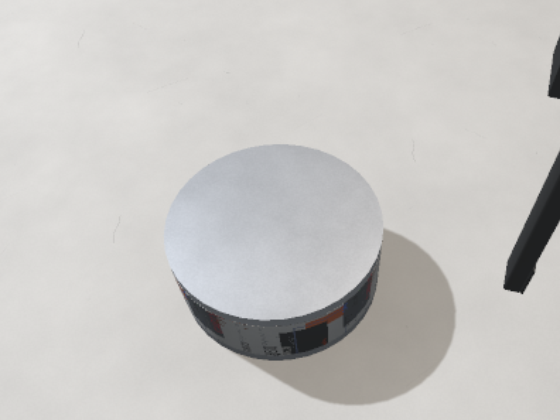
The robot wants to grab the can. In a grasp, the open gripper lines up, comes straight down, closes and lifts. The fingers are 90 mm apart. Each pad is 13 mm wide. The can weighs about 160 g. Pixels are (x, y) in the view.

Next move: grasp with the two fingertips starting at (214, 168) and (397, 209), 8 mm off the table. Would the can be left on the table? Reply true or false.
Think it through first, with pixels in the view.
Way in: clear.
The fingers overlap it by 27 mm from their tips.
They meet a corner or a slope.
That's too steep for friction to hold.
Answer: true
